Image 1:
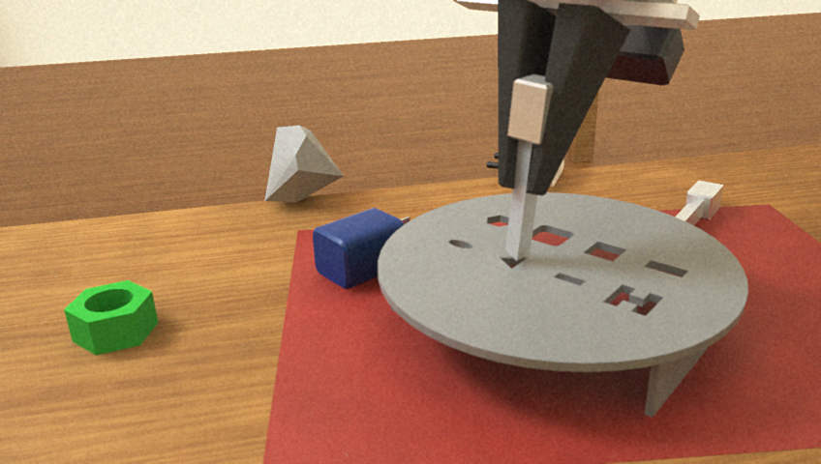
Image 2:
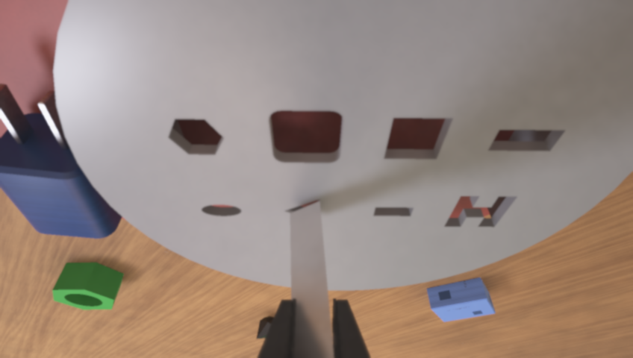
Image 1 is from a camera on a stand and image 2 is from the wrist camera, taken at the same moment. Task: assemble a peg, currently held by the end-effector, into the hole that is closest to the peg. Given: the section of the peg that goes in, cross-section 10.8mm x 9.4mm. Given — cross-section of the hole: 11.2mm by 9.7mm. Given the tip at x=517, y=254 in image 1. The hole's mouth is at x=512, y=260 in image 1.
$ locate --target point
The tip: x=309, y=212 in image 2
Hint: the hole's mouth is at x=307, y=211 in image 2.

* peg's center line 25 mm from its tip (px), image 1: x=524, y=202
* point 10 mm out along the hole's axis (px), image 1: x=513, y=240
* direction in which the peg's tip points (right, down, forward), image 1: [-0.05, 0.90, 0.43]
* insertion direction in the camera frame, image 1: [0.03, 0.91, 0.42]
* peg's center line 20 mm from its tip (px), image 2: x=313, y=270
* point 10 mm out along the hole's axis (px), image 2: x=307, y=238
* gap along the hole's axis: 2 mm
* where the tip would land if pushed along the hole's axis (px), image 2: x=309, y=206
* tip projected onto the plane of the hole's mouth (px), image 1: x=517, y=259
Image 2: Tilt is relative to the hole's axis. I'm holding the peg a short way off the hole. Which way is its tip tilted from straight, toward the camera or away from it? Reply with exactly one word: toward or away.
away
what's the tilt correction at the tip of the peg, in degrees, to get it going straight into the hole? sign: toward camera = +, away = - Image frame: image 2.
+3°
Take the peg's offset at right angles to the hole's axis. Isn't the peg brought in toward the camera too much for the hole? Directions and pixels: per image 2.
Yes
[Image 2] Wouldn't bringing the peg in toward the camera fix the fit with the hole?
No
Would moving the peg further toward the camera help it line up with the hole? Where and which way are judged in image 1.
Yes
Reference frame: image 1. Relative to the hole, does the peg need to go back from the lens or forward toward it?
Forward toward the lens, 2 mm.
